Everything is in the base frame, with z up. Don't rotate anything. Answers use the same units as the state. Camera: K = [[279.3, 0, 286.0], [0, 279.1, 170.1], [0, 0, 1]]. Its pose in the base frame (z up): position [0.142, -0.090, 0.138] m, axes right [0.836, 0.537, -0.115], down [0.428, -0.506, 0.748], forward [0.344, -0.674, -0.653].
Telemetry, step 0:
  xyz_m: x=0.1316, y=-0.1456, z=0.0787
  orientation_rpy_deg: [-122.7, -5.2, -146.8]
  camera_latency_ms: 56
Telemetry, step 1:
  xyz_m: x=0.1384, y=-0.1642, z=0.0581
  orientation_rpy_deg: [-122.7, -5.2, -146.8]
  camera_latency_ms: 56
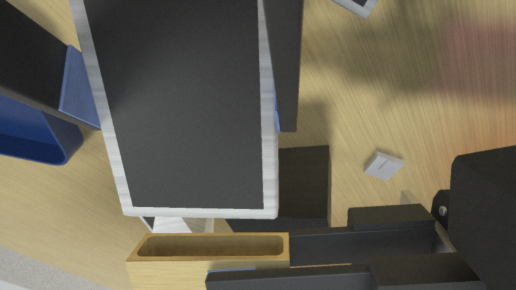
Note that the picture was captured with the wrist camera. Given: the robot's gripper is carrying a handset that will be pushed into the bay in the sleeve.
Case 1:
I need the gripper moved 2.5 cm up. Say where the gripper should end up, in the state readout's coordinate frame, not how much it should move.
x=0.1384, y=-0.1642, z=0.0831

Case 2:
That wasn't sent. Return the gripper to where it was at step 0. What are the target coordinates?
x=0.1316, y=-0.1456, z=0.0787

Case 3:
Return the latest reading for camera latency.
56 ms

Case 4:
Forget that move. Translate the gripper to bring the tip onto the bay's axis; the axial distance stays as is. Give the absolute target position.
x=0.1393, y=-0.1669, z=0.0523
